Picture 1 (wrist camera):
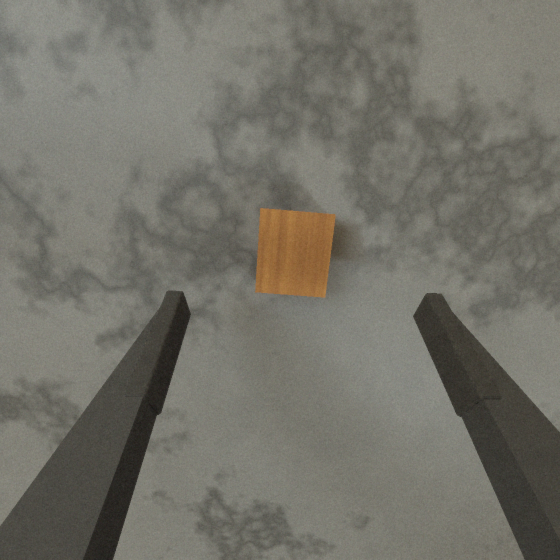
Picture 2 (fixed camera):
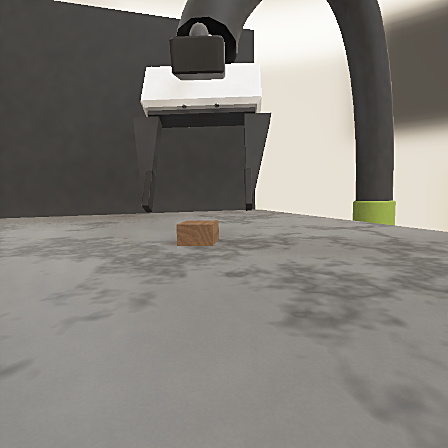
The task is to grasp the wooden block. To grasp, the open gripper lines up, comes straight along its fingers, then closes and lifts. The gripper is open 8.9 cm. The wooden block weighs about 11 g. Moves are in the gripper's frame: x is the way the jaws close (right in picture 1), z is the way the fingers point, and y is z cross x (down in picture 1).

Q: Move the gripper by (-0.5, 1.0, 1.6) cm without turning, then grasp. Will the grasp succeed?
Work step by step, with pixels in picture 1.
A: Open fingertips: (189, 289) and (385, 291)
Their height above the table: 1.0 cm
Way in: clear.
The fingers overlap it by 0.7 cm from their tips.
Width at the pads: 2.9 cm
Once gripped, the pads press on it head-on.
Weight: about 11 g
Center of mass: (292, 251)
The pads can hold that.
Answer: Yes.
